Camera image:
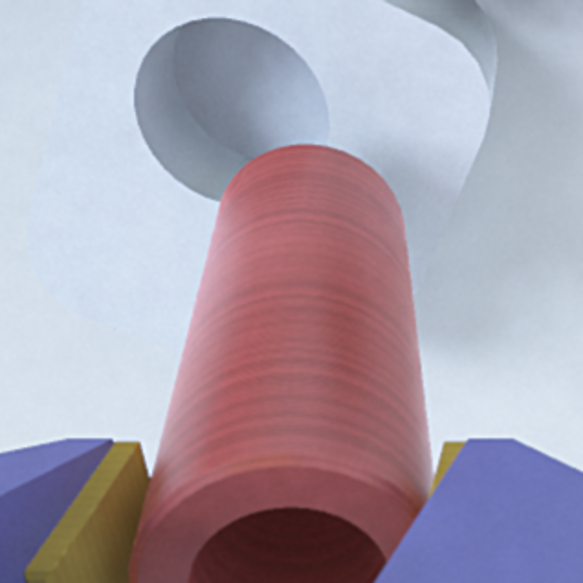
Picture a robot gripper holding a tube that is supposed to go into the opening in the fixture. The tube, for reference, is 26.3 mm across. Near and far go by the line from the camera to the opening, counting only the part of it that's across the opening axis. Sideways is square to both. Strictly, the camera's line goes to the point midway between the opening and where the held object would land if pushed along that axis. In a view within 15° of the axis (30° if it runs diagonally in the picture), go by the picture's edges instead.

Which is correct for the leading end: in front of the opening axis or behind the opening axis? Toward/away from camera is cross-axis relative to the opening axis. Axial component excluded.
behind
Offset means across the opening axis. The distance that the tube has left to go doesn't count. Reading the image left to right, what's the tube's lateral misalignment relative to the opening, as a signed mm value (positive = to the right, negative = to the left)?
+18 mm
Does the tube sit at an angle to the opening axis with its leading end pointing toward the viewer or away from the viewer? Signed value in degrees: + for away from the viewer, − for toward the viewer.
5
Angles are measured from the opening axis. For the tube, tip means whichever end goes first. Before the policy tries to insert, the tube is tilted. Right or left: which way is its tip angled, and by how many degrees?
Left, 6 degrees
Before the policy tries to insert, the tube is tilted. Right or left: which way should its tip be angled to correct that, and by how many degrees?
Right, 6 degrees
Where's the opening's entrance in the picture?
(233, 115)
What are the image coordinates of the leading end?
(312, 233)
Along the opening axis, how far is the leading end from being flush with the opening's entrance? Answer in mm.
14 mm
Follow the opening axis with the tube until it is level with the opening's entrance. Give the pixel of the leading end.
(328, 197)
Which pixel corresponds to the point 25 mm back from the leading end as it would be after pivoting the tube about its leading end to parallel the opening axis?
(279, 308)
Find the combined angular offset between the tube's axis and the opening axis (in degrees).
8 degrees
